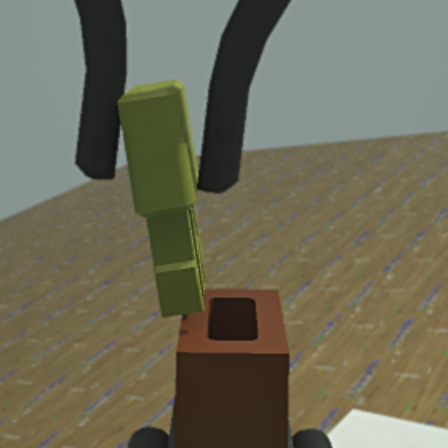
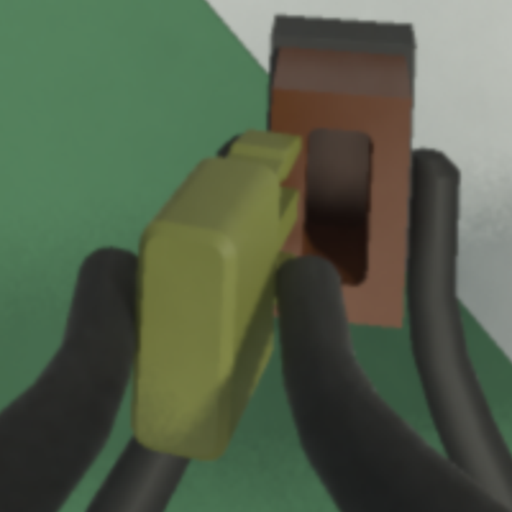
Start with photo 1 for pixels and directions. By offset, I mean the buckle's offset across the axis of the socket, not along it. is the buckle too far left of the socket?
yes
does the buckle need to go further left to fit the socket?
no
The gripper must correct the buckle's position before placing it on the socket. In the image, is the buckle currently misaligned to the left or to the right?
To the left
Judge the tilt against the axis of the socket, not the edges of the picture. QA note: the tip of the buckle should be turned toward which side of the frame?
Left
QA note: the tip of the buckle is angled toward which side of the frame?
Right
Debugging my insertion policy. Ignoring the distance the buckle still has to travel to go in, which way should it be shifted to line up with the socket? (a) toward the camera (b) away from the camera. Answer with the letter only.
a
